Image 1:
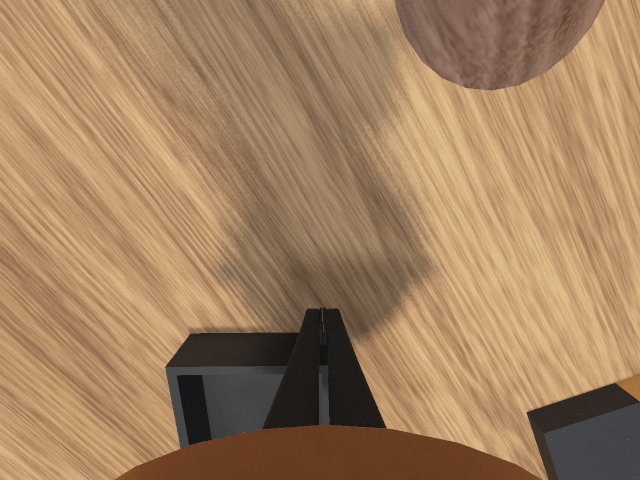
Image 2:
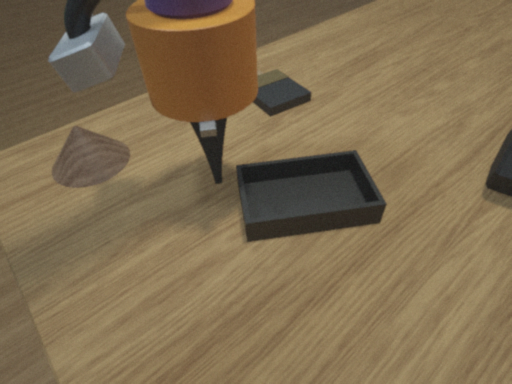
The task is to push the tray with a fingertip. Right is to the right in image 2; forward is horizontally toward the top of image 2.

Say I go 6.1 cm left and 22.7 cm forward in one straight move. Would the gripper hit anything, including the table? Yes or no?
No
